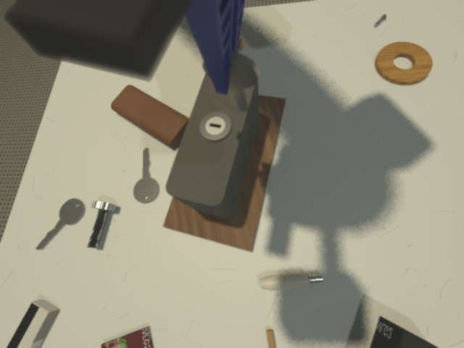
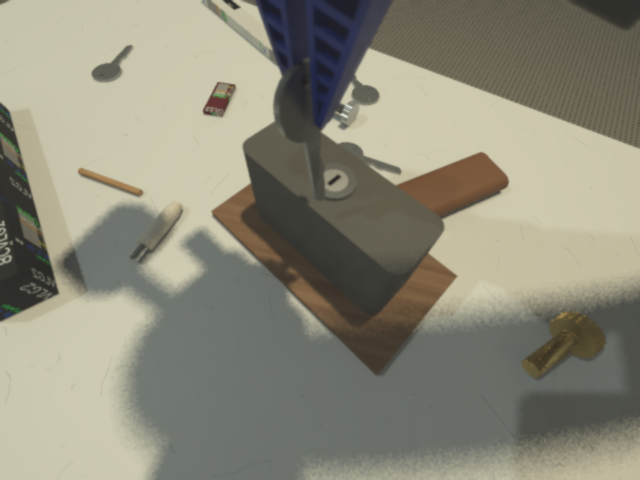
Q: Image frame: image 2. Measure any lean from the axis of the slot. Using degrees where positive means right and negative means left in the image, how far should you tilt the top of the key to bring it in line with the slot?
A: 9.1°
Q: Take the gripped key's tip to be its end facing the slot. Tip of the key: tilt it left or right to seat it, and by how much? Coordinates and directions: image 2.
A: Left by 9.1°
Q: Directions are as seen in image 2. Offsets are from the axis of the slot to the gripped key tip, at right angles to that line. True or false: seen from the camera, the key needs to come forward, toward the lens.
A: False
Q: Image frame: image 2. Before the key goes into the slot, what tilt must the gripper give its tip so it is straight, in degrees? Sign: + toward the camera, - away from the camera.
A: -6.3°
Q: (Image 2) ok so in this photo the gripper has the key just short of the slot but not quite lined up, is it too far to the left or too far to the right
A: too far to the left
